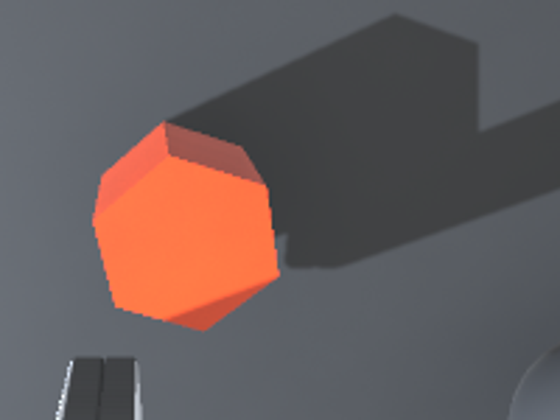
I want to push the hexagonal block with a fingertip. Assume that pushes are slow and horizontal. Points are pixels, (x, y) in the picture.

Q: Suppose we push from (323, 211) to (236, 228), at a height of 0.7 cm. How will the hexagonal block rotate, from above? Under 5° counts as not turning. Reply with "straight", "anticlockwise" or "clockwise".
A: clockwise
